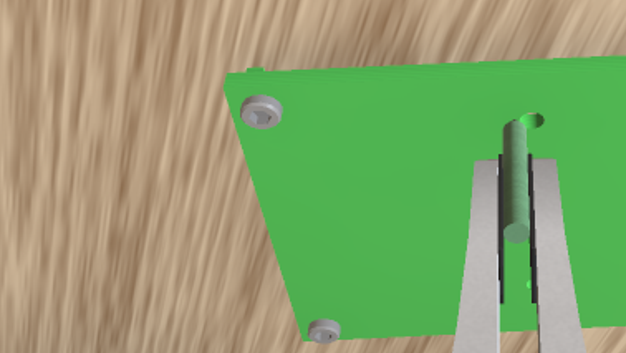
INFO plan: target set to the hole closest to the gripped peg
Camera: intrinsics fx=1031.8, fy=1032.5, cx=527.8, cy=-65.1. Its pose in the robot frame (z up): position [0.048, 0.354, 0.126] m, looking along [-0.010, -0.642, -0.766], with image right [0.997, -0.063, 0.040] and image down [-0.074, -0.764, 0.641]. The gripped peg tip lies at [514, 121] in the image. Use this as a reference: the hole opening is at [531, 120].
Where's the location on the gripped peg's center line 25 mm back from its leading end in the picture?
[516, 222]

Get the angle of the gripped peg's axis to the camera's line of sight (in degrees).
37°

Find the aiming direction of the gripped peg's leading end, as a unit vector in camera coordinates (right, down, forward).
[-0.02, -0.46, 0.89]

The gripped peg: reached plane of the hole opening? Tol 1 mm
Yes

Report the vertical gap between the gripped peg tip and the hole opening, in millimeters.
0 mm

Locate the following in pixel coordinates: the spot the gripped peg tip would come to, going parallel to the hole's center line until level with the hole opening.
[514, 120]

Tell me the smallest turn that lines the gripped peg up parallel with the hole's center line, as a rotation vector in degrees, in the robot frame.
[13, 0, 0]

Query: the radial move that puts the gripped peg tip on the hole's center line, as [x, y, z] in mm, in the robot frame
[3.1, -0.4, 0.0]

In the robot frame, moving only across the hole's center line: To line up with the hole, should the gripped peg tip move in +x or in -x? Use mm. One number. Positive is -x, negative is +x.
-3

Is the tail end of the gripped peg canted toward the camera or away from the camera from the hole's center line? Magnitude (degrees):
Toward, 13°

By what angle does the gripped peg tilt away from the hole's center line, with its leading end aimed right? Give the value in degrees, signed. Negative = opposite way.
0

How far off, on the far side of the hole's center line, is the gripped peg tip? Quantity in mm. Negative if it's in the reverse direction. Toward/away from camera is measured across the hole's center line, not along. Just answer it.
0

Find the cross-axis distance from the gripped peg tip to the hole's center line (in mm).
3 mm
